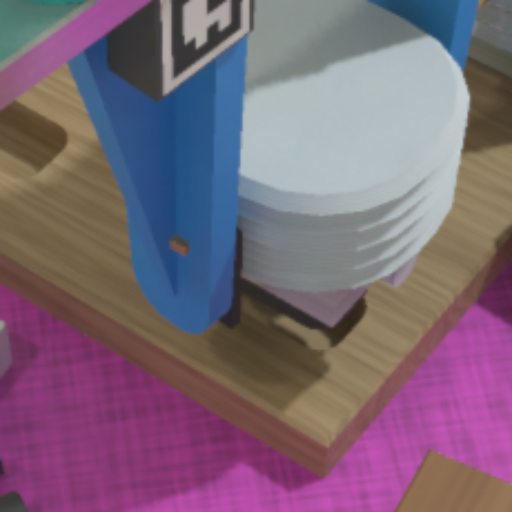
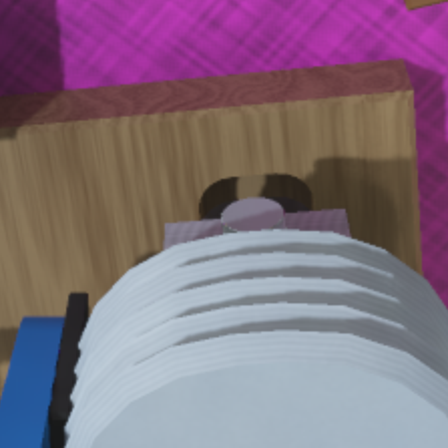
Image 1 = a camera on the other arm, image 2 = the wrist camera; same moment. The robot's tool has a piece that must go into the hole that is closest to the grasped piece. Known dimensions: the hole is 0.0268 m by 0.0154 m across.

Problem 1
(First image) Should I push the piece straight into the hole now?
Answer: Yes. It's lined up and straight, so slide it straight in.

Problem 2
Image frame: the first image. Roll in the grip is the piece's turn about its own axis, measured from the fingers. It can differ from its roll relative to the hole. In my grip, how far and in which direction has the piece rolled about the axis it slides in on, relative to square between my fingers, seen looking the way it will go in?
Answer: 6° counterclockwise

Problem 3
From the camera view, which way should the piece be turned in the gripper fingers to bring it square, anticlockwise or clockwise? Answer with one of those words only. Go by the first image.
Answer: clockwise
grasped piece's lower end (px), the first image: (287, 276)
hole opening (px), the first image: (286, 292)
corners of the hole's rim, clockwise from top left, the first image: (249, 229), (378, 301), (326, 359), (196, 284)
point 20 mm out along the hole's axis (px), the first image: (291, 212)
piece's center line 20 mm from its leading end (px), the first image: (292, 193)
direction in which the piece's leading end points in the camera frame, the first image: [0.03, 0.54, 0.84]
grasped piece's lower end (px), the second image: (263, 279)
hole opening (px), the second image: (262, 260)
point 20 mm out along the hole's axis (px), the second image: (269, 357)
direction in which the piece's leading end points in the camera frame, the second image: [0.03, -0.38, 0.93]
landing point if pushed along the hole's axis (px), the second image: (262, 260)
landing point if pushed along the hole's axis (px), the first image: (286, 292)
